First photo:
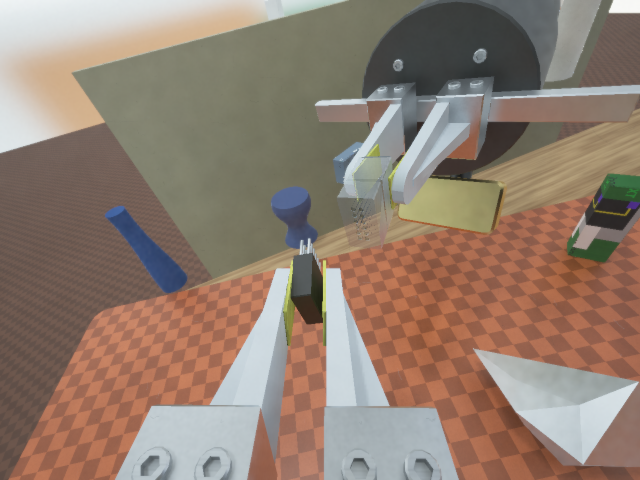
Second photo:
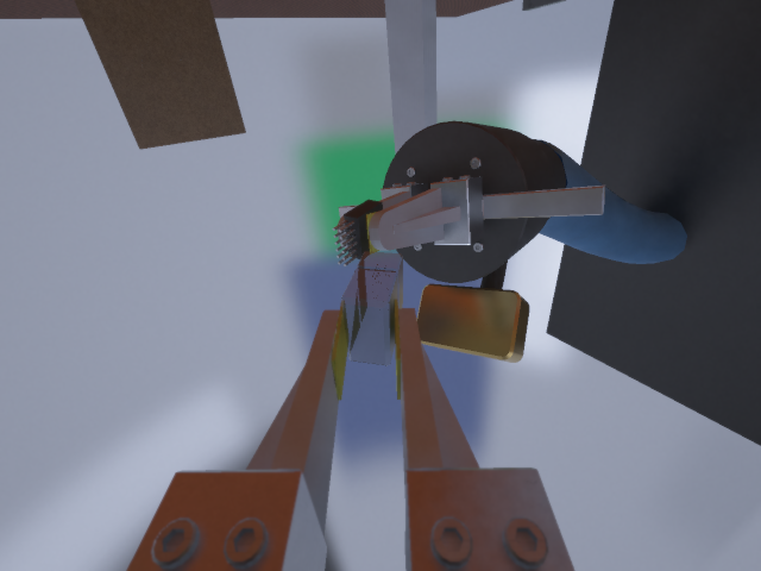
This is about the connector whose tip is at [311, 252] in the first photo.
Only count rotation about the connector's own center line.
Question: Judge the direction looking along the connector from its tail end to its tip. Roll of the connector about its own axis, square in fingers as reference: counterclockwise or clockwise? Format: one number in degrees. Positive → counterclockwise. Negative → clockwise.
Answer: 14
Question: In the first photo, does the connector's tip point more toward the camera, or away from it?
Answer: away
